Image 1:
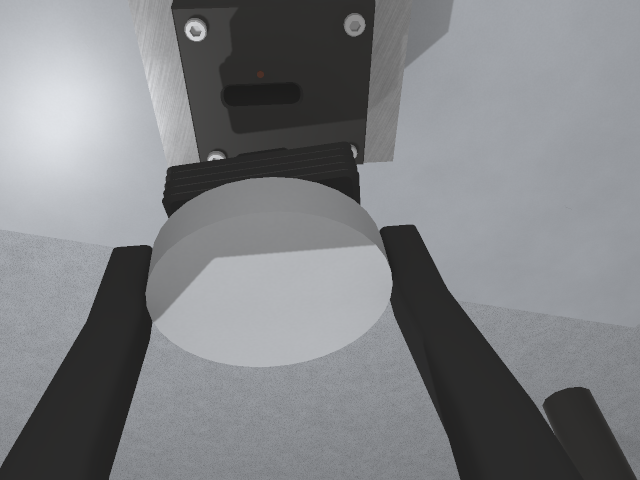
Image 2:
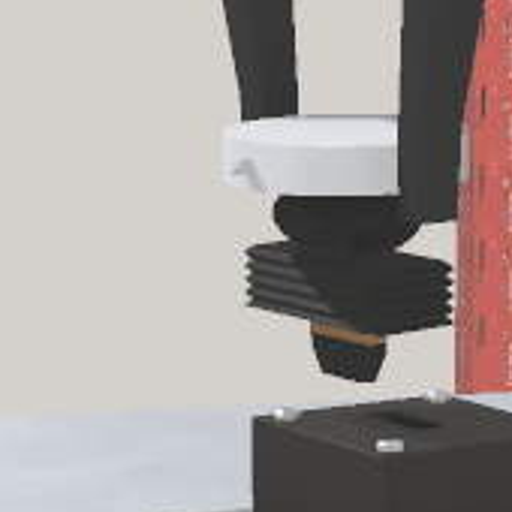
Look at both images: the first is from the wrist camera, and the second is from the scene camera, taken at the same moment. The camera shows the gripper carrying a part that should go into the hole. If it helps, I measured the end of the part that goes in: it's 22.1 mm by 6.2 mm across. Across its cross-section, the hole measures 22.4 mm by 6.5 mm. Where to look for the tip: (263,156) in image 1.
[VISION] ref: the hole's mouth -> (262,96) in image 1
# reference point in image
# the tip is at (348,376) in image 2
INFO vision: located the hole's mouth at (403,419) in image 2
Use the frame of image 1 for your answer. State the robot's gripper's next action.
Roll the part 6° clockwise, as seen from its tail end. Move the part 14 mm toward the viewer. Then push it straight in.

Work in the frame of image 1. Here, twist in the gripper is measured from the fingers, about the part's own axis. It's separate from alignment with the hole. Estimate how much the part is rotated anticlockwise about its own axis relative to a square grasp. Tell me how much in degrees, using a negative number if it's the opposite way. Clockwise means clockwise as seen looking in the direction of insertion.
+6
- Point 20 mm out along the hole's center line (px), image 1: (263,132)
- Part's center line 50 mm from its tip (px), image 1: (271,286)
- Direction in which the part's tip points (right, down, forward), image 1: [-0.12, -0.70, 0.70]
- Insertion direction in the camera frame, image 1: [-0.09, -0.68, 0.73]
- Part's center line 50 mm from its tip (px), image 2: (345,149)
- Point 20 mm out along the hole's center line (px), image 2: (403,330)
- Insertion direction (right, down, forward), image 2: [0.00, 0.99, 0.12]
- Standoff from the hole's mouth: 11 mm
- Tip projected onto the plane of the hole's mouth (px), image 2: (348,425)
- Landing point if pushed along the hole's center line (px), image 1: (262,137)
